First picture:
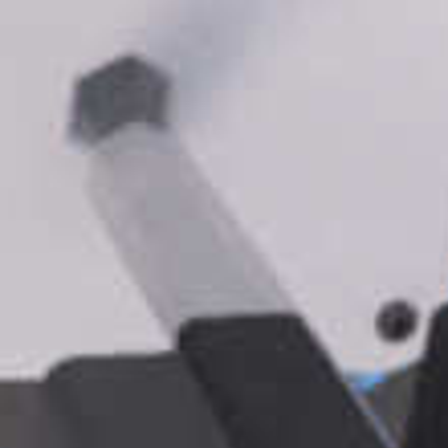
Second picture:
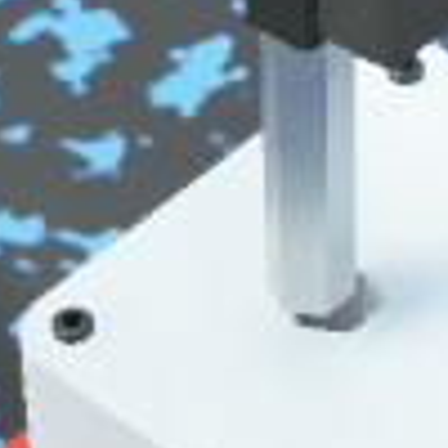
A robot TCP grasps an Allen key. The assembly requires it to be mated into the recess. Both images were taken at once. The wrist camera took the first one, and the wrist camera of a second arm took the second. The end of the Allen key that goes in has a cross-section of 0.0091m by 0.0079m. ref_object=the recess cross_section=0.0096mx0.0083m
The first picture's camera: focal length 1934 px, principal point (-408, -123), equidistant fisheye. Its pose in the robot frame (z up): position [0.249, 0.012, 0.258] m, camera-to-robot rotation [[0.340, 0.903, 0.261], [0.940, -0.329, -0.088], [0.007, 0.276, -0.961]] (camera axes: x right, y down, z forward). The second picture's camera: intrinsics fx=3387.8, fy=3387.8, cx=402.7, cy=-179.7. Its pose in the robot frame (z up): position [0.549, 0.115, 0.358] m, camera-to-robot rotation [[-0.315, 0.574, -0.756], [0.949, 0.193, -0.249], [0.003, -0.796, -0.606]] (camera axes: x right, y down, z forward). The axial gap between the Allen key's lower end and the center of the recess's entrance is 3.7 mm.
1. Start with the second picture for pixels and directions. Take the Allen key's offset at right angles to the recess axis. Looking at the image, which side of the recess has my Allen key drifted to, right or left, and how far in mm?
Left, 2.2 mm
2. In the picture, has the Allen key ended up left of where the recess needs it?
Yes
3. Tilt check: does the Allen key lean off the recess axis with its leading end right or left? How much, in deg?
0°
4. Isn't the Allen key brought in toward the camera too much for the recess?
Yes
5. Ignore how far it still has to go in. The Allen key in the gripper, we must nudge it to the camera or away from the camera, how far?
Away from the camera, 2.9 mm.
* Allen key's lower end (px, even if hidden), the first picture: (132, 167)
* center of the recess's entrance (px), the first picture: (122, 109)
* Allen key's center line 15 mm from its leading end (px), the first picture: (185, 249)
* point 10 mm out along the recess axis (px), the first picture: (155, 158)
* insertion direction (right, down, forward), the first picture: [-0.01, -0.28, 0.96]
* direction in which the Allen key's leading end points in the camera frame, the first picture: [-0.01, -0.28, 0.96]
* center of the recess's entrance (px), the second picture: (333, 295)
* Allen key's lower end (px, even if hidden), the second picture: (311, 289)
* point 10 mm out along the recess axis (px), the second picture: (332, 222)
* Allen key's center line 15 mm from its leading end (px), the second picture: (310, 178)
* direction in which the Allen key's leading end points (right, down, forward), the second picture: [-0.01, 0.79, 0.61]
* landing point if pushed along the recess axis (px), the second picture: (311, 316)
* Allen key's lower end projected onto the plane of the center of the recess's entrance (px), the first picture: (120, 149)
